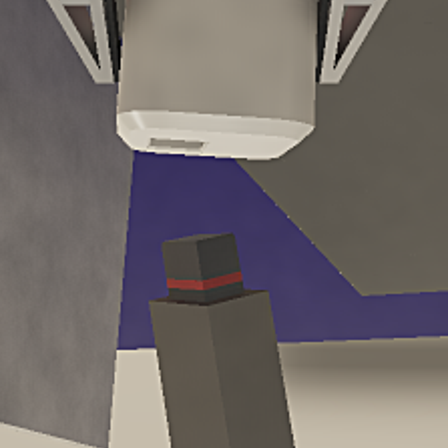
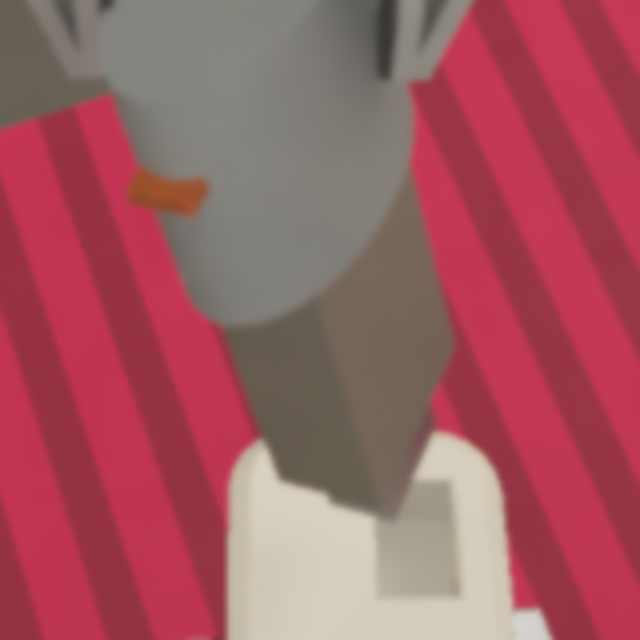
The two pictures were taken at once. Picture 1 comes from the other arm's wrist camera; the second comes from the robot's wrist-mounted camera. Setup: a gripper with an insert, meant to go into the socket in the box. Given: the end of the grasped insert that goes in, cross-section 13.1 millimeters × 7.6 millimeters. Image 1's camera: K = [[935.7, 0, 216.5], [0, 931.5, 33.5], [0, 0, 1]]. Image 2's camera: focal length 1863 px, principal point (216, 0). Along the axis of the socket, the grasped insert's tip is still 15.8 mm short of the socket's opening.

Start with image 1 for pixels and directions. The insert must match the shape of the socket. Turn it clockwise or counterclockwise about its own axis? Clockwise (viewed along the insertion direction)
Counterclockwise
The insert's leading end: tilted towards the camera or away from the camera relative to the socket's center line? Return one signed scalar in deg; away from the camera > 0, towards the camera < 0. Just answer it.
-6
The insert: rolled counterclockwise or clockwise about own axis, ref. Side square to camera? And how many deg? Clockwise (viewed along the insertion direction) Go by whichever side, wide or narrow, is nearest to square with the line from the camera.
28° clockwise
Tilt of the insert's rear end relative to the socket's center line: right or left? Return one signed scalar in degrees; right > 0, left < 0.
13
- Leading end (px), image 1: (196, 237)
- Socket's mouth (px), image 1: (176, 145)
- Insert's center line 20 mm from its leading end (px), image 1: (215, 355)
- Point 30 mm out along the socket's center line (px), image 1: (165, 321)
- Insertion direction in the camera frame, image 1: [0.06, -0.97, 0.24]
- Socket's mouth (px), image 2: (415, 535)
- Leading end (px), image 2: (385, 467)
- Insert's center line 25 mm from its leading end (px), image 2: (341, 324)
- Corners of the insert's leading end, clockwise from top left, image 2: (376, 415), (435, 430), (394, 523), (333, 506)
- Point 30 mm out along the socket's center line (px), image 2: (435, 393)
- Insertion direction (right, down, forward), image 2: [0.01, 0.70, 0.71]
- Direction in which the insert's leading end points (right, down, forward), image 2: [0.23, 0.74, 0.63]
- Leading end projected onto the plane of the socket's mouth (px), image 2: (377, 538)
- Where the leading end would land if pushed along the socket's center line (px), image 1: (202, 147)
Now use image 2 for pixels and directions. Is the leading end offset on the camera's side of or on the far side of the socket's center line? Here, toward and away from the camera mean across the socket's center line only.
Camera's side
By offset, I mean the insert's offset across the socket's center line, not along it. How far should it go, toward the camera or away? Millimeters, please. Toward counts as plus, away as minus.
-1.2 mm
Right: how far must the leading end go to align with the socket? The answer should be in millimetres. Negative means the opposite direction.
4.3
